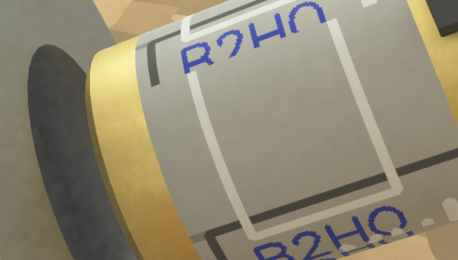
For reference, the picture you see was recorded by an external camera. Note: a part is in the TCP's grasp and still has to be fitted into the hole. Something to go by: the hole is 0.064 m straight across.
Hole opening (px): [97, 184]
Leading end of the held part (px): [139, 177]
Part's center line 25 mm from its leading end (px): [246, 139]
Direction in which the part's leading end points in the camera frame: [-0.89, 0.36, 0.27]
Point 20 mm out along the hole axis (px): [184, 154]
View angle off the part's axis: 75°
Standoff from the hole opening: 6.9 mm
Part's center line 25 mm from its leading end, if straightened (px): [246, 139]
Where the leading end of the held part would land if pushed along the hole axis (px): [110, 187]

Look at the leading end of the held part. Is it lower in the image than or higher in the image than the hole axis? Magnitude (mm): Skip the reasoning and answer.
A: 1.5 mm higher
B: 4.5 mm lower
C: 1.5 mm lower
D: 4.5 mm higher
C

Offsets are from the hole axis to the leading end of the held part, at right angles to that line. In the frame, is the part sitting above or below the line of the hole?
Below

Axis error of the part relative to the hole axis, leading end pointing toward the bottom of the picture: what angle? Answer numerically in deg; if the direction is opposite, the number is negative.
0

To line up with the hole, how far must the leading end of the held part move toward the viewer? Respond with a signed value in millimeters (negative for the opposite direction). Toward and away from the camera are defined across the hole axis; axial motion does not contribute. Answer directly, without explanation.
8.2

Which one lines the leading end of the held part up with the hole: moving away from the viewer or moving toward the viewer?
Toward
